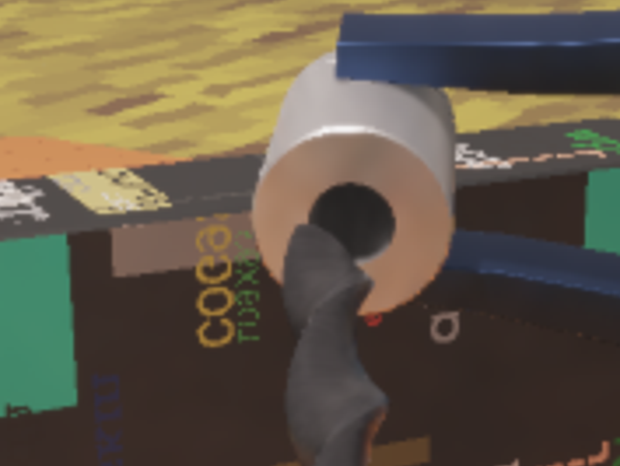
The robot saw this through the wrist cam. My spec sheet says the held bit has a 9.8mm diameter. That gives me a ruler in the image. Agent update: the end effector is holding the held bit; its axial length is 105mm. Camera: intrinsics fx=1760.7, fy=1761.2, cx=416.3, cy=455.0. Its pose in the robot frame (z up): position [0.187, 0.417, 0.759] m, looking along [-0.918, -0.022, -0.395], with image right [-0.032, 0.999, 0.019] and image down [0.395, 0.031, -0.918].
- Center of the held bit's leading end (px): (326, 256)
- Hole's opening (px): (351, 224)
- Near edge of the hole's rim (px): (359, 183)
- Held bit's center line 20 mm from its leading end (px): (333, 345)
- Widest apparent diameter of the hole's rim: 88 px
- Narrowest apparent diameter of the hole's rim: 81 px
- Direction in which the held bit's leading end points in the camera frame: [-0.08, -0.54, 0.84]
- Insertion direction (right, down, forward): [0.03, -0.49, 0.87]
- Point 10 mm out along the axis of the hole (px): (345, 258)
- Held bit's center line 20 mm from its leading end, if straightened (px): (310, 335)
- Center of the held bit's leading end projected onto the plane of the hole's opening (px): (334, 215)
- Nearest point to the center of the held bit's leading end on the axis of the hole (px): (344, 264)

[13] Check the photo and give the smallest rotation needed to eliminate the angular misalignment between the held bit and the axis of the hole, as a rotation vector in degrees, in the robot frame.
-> [-1, -3, -7]

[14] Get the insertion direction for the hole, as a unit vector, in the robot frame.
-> [-0.99, 0.00, 0.11]

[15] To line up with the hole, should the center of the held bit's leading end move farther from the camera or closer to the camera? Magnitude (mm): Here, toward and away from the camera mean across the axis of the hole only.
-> 0.6 mm farther

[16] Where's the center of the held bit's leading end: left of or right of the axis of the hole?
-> Left

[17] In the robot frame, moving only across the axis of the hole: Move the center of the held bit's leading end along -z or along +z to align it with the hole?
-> -z

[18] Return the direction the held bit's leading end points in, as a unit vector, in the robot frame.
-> [-0.98, -0.11, 0.16]

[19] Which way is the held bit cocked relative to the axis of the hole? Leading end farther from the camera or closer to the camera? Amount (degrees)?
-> 2.0 deg closer

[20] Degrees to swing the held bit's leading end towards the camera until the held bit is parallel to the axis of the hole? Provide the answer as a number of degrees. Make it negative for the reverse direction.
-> -2.0

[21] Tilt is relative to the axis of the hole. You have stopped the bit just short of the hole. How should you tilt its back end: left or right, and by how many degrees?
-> Left, 7.0°

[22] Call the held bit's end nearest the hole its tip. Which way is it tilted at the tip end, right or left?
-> left
